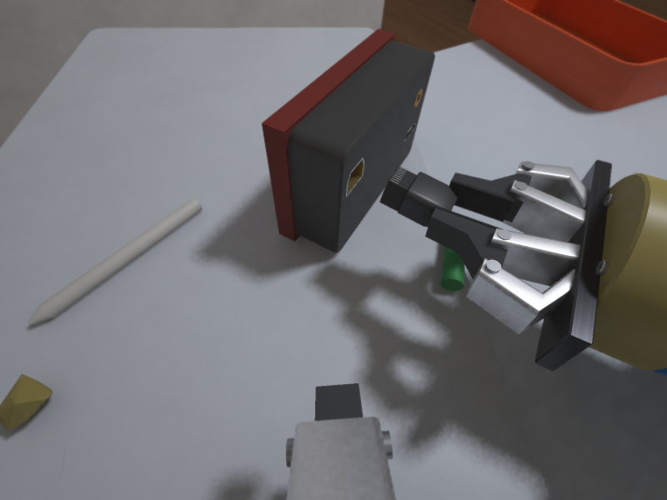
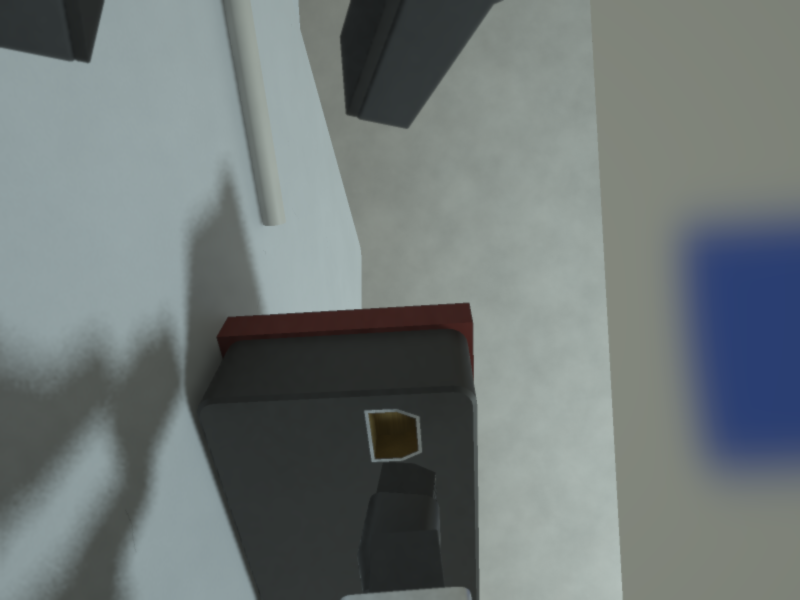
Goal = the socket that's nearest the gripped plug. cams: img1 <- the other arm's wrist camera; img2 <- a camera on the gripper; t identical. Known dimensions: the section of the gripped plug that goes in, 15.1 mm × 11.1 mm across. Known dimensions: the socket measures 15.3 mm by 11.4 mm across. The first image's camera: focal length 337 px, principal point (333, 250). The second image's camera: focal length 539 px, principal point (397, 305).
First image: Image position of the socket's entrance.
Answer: (355, 176)

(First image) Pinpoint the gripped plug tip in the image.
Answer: (390, 182)

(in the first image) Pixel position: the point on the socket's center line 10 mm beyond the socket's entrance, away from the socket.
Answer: (375, 184)

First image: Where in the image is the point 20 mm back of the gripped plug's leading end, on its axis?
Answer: (432, 204)

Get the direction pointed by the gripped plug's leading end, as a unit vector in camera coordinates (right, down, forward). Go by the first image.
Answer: [-0.86, -0.48, 0.17]

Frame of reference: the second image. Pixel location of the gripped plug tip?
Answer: (410, 487)

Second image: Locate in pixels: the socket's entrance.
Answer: (394, 435)

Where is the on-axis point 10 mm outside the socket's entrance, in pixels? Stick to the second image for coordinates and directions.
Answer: (393, 466)

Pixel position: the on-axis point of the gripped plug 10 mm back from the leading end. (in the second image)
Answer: (405, 525)

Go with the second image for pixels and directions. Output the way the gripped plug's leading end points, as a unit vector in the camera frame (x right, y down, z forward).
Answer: [0.14, -0.50, 0.85]

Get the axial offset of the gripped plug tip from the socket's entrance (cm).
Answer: 1.6 cm

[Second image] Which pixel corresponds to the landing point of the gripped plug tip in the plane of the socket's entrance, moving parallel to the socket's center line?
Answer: (411, 434)

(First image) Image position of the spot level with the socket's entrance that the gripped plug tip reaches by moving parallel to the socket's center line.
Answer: (356, 169)

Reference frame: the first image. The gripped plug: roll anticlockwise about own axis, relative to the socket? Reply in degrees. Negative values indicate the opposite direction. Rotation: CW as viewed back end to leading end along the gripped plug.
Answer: -1

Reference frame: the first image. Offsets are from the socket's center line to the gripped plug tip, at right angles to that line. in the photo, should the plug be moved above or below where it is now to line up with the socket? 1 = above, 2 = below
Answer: 2

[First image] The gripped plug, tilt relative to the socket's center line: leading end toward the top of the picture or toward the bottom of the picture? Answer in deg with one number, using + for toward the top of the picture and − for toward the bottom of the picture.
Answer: 5

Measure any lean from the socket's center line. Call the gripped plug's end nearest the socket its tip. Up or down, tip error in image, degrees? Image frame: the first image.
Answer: Up 5°

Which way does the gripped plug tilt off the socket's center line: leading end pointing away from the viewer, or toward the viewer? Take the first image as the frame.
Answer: Toward

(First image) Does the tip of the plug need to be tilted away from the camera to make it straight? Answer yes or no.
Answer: yes

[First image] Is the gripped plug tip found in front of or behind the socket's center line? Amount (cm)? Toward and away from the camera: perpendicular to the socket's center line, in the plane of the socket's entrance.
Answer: In front, 0.3 cm

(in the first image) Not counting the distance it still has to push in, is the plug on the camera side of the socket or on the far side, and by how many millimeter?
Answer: On the camera side, 3 mm.
